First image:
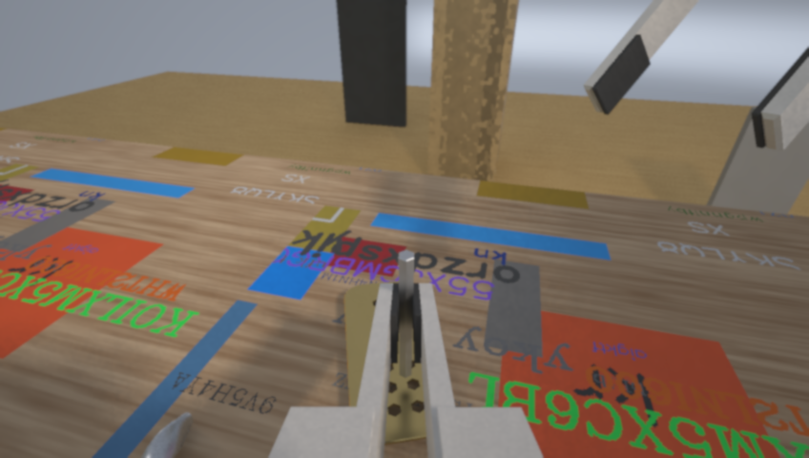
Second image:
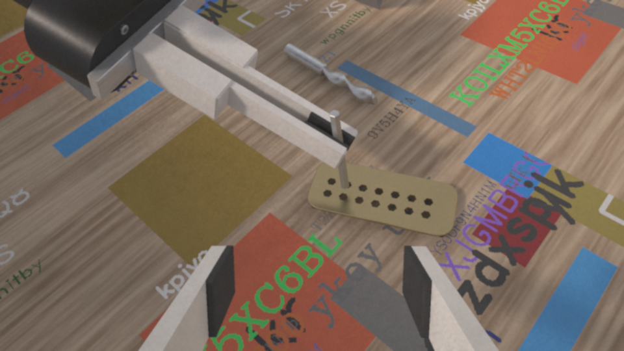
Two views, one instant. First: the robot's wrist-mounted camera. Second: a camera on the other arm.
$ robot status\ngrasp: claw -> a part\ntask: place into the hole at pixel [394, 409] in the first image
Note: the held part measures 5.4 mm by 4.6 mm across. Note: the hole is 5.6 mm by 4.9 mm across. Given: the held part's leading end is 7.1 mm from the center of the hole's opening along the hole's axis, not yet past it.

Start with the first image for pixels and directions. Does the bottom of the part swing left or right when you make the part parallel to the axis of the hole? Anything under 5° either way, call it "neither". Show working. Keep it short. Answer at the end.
Bottom at (405, 372)
50 mm back along its center line: (406, 277)
If it were straight, that would be at (405, 269)
The difference has a component of 0.1 px right
At about 3.16 px/mm, that's 0.1 / 3.16 = 0.0 mm
Its rear end leans asin(0.0 / 50) = 0° that way
So: neither
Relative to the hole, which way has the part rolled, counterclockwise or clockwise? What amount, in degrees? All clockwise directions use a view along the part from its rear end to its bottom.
10° clockwise
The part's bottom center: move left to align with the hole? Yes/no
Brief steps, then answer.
Bottom at (405, 372), hole at (394, 409)
Gap along the axis ≈ 7.1 mm
Pushed straight in, it lands at (405, 384)
Its miss has a component of 11.3 px right
Scale that way ≈ 2.6 px/mm
Offset = 11.3 / 2.6 = 4.3 mm
So: Yes
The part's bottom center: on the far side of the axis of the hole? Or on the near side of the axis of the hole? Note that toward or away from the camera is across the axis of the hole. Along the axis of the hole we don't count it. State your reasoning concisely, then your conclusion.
The first image: bottom at (405, 372), hole at (394, 409)
The second image: bottom at (345, 185), hole at (331, 181)
Let g be the gap along the axis, d the offset away from the first image's camera, and s the offset to the right in the first image
s ≈ 4.4 mm
In the first image it looks 13.0 mm out along the axis: 0.55 g + 0.83 d - 0.02 s = 13.0
In the second image it looks -3.2 mm out along the axis: 0.58 g - 0.38 d - 0.72 s = -3.2
Solving: g = 7.2 mm, d = 11.0 mm
So: Far side
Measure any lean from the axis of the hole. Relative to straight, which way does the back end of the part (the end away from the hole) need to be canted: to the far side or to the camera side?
Far side
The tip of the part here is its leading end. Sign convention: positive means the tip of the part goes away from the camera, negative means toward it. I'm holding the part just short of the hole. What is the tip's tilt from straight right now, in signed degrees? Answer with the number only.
4
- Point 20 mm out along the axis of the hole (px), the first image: (393, 374)
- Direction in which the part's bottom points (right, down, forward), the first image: [0.00, 0.81, 0.59]
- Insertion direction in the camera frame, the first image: [0.00, 0.85, 0.53]
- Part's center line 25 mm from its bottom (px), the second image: (341, 158)
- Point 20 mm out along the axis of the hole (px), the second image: (330, 161)
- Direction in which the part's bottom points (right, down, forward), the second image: [0.14, 0.60, 0.79]
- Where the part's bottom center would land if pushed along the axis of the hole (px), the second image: (345, 192)
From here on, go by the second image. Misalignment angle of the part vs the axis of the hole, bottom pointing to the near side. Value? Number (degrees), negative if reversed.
2
